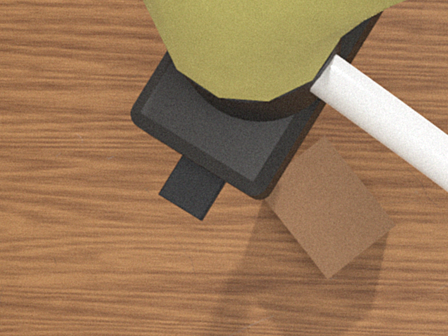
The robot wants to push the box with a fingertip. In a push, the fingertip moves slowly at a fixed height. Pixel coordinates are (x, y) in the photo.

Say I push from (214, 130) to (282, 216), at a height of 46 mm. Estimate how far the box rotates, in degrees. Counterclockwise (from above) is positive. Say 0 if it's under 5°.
25
